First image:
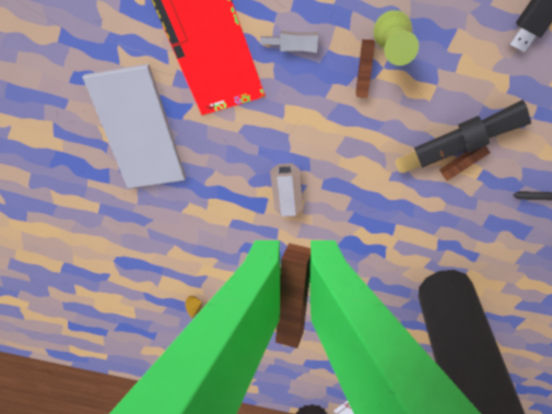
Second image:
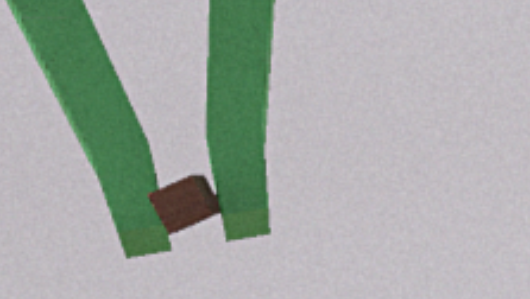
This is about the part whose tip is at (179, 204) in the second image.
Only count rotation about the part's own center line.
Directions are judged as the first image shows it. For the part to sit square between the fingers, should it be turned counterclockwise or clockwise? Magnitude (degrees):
Counterclockwise, 16 deg
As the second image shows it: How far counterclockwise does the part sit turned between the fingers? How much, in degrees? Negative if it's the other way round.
16
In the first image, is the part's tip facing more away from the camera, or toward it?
Away
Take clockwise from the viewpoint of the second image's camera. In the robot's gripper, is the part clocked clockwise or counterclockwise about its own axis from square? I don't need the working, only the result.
Counterclockwise
